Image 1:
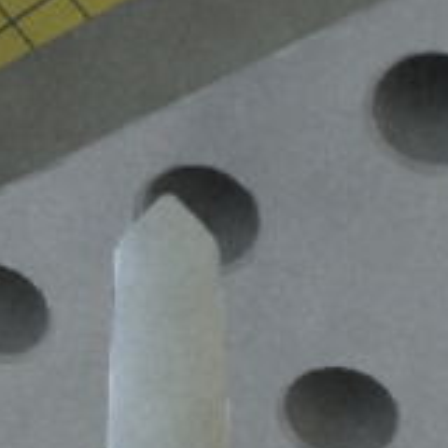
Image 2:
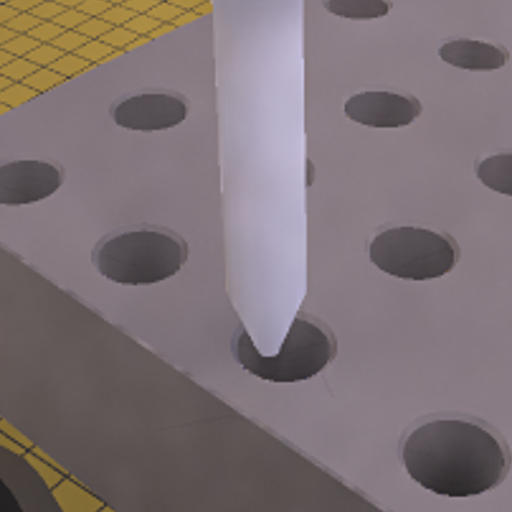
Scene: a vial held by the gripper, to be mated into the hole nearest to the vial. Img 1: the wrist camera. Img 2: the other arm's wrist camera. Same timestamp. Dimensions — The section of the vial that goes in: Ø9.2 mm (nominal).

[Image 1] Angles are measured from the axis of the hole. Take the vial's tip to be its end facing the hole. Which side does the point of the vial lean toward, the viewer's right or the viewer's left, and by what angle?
The viewer's left, 13°
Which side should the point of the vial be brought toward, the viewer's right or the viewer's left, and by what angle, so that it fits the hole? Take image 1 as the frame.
The viewer's right, 13°
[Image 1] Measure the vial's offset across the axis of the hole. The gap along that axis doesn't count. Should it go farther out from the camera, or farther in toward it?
Farther out from the camera, 1.6 mm.
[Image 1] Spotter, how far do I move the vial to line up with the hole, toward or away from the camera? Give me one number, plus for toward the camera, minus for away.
-1.6 mm
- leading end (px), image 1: [167, 205]
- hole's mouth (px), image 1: [198, 220]
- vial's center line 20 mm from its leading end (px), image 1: [167, 344]
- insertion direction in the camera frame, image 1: [0.22, -0.45, 0.87]
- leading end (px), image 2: [268, 351]
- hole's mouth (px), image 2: [283, 344]
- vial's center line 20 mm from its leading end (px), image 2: [263, 192]
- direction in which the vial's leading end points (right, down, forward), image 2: [0.02, 0.85, 0.52]
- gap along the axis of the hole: 1.7 mm
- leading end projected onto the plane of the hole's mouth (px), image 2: [268, 362]
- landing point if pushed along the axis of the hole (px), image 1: [172, 195]
